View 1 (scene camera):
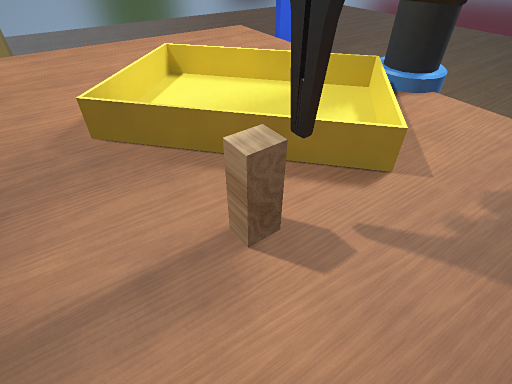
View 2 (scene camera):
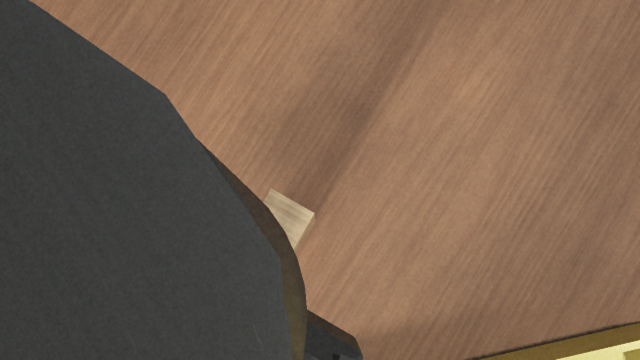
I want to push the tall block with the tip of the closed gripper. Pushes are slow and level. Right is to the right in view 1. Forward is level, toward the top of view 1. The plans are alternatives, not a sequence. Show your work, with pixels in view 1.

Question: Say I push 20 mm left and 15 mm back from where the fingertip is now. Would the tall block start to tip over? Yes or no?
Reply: Center of mass: (254, 189)
Path: (300, 133) to (265, 147)
The push is 61 mm up, and the edge of the base is 13 mm past the center of mass.
Tipping takes table friction over about 0.2, and most tables have more.
Answer: Yes

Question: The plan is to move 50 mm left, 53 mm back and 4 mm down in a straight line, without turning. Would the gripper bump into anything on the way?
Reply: Path of the gripper's tip: (300, 133) to (198, 201)
Height above the table: 61 mm to 57 mm
After 15 mm, a finger hits the tall block at (281, 136).
Answer: Yes.
